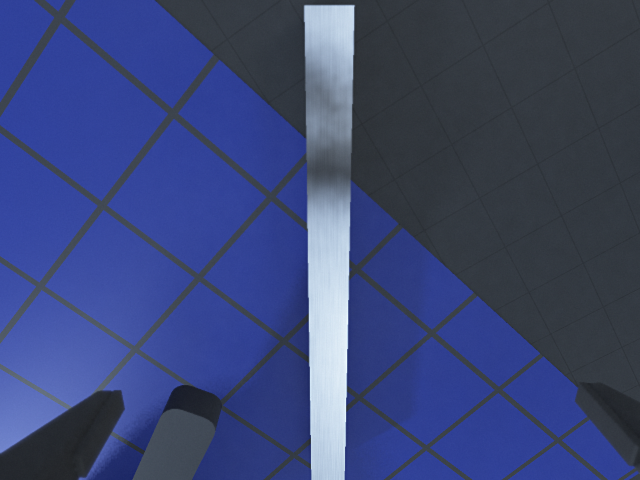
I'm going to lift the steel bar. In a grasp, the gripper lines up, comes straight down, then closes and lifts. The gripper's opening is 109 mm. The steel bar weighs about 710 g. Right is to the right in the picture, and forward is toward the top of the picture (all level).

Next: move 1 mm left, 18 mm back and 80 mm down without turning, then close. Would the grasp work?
No.

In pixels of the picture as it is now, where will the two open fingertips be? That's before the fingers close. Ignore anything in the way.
(203, 303) and (457, 301)

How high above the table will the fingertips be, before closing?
30 mm

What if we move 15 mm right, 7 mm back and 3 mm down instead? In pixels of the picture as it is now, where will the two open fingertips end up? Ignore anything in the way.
(194, 410) and (621, 403)

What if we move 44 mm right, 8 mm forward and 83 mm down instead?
(308, 244) and (567, 241)

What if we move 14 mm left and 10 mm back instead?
(71, 431) and (512, 423)

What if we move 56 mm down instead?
(186, 291) and (486, 288)

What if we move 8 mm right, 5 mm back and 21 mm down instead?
(184, 362) and (559, 357)

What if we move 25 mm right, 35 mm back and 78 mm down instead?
(266, 341) and (513, 338)

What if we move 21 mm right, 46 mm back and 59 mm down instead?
(253, 390) and (519, 386)
